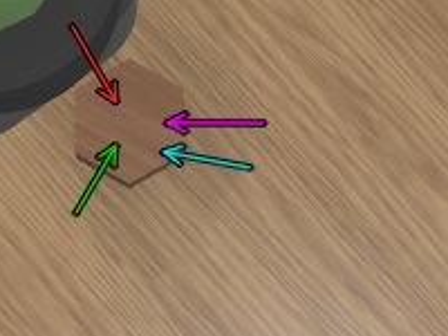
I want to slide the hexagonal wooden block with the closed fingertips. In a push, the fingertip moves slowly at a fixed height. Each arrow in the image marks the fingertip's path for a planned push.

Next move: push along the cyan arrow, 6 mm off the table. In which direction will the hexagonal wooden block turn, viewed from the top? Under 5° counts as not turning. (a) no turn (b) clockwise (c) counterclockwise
b
